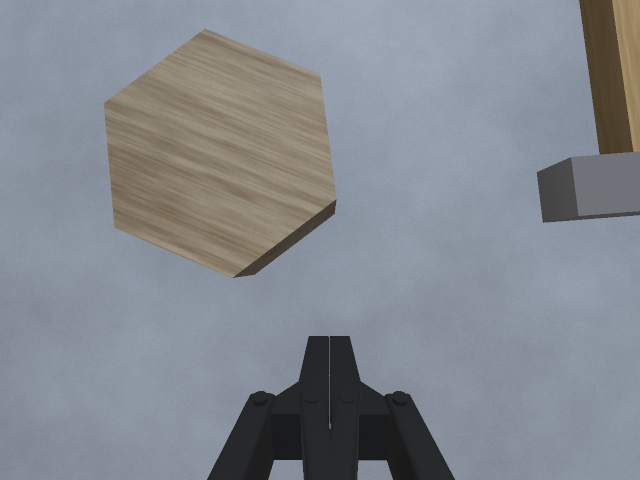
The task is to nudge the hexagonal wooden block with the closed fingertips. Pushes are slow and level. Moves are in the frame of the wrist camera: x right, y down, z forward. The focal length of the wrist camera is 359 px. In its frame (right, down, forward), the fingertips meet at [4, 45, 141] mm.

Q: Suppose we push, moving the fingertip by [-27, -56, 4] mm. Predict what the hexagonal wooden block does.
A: It slides along with almost no turn.
